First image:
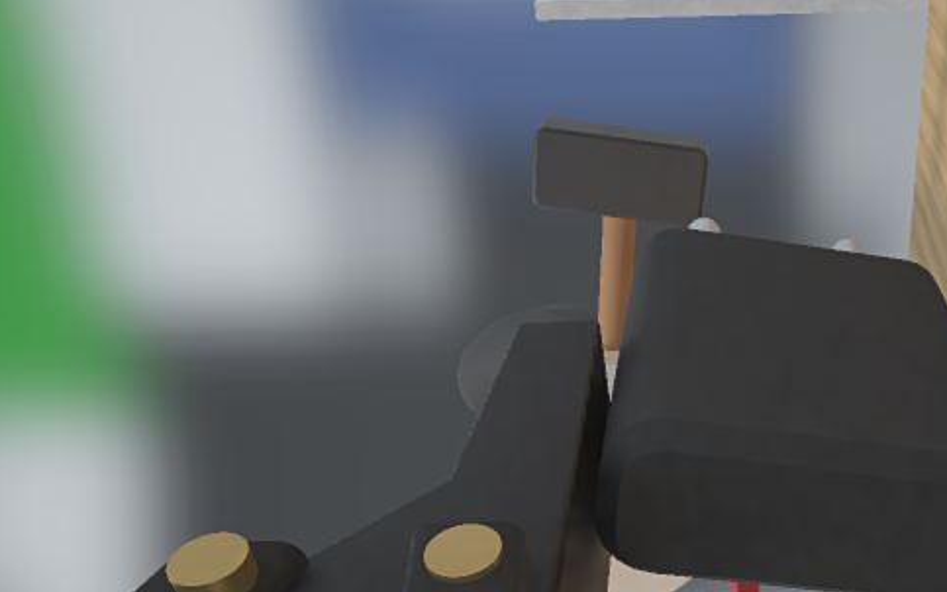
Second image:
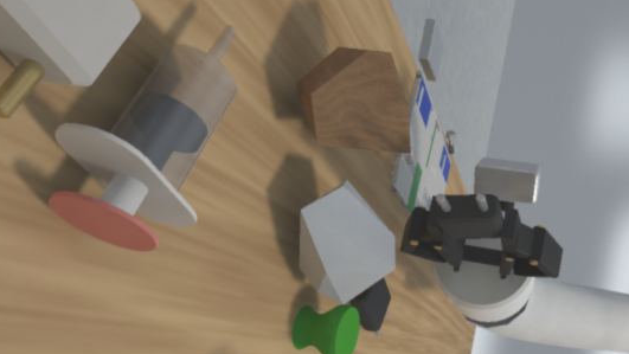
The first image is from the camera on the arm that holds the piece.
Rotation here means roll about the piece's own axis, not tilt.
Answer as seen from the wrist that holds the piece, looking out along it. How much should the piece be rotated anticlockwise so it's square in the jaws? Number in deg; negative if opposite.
10
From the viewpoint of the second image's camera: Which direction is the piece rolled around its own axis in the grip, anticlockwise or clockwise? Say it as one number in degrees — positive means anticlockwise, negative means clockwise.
10
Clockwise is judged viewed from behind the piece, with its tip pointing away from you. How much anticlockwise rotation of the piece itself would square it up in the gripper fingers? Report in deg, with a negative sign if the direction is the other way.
10
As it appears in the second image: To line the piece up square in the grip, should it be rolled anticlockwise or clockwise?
Clockwise
